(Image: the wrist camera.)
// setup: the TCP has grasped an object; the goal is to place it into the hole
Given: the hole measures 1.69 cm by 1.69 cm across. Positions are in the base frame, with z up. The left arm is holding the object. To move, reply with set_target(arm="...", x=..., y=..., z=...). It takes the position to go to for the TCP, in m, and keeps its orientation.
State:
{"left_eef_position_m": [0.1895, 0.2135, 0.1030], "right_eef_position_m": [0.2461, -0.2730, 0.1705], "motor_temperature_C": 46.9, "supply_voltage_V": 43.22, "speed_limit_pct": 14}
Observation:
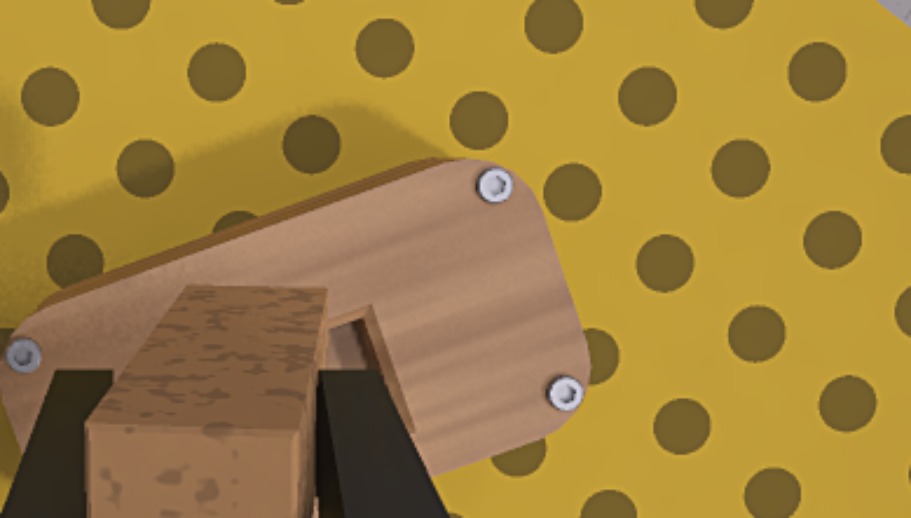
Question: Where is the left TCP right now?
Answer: [0.1895, 0.2135, 0.1030]
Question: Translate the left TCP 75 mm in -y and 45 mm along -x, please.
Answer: set_target(arm="left", x=0.1445, y=0.1385, z=0.1030)
